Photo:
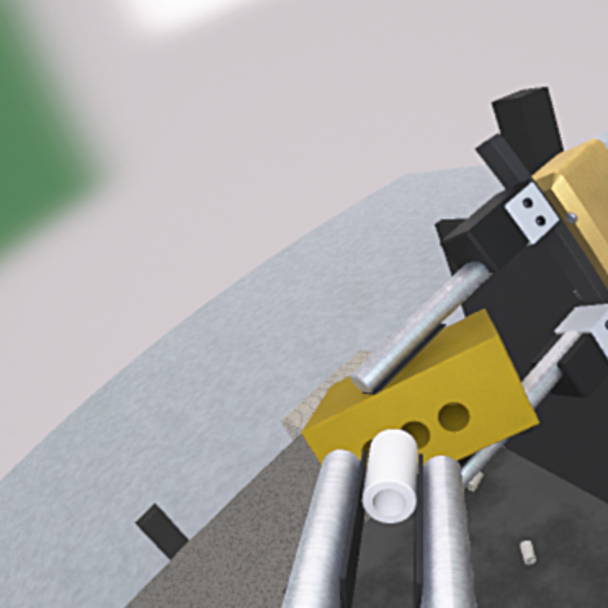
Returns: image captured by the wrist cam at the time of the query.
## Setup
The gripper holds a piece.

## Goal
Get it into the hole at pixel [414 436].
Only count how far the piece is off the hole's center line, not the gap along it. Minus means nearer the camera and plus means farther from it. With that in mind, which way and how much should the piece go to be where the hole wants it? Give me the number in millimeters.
+20 mm
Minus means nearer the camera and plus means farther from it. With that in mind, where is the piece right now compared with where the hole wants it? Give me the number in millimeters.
-20 mm
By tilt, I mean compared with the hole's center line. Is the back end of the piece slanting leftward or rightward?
It slants rightward.
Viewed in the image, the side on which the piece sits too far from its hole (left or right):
Left
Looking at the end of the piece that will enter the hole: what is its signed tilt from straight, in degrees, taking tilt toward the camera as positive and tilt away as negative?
6.1°
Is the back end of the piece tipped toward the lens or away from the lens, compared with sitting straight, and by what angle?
Away from the lens, 6.1°
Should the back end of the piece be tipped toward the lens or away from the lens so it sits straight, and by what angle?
Toward the lens, 6.1°
